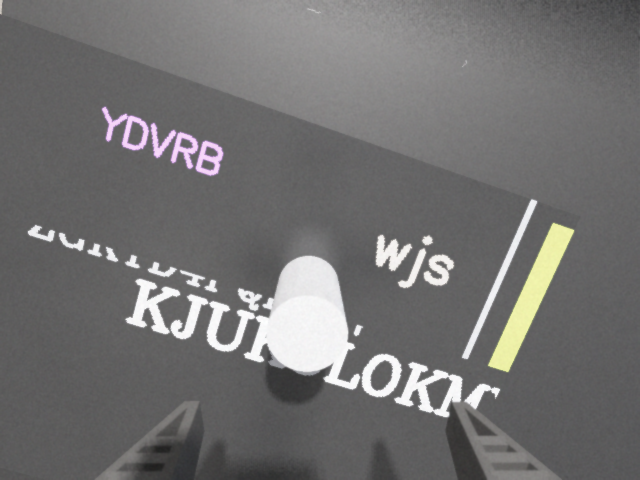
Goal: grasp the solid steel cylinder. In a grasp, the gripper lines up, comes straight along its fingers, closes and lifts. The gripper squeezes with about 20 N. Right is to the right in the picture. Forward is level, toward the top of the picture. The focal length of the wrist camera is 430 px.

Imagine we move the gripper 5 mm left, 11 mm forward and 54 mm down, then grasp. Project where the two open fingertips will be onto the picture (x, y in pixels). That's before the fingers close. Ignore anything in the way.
(222, 313) and (398, 313)

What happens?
It's held firmly, and lifts cleanly.

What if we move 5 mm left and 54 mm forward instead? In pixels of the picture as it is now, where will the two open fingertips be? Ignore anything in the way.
(171, 237) and (442, 239)

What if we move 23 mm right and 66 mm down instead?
(291, 325) and (454, 325)
